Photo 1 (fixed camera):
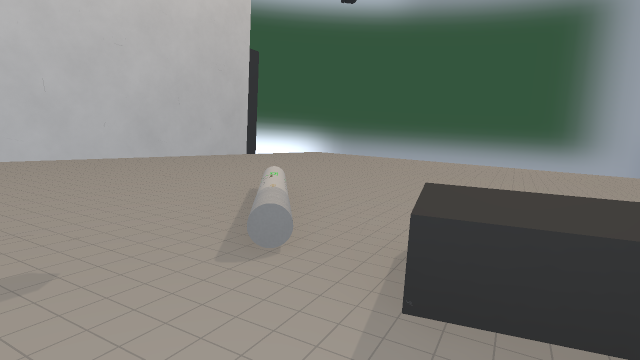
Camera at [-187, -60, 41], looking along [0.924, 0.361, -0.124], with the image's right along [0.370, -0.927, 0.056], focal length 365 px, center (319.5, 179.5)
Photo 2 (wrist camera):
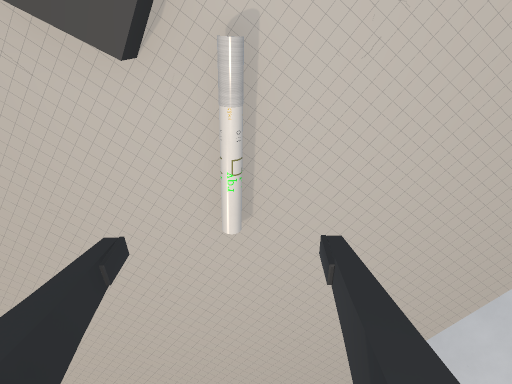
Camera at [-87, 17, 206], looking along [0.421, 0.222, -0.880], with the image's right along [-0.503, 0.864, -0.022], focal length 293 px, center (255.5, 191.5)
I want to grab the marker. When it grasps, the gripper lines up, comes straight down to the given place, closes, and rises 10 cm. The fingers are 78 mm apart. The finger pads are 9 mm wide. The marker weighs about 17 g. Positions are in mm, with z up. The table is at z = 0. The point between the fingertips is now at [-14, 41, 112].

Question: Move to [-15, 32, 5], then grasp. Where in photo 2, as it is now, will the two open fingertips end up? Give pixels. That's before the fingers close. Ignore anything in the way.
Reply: [175, 145] and [283, 143]

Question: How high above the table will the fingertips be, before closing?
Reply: 5 mm

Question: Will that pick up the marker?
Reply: Yes
